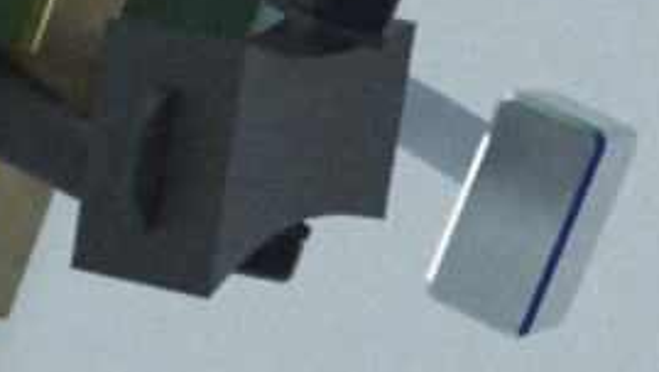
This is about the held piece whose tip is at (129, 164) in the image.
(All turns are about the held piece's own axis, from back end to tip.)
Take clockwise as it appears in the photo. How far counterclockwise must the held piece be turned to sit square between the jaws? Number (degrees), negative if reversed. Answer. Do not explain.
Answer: -12.5
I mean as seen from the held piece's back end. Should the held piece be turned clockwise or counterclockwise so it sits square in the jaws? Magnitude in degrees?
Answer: Counterclockwise, 12.5°
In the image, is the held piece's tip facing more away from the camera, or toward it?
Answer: Toward
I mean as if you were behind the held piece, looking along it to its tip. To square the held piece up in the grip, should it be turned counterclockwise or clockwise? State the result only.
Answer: Counterclockwise
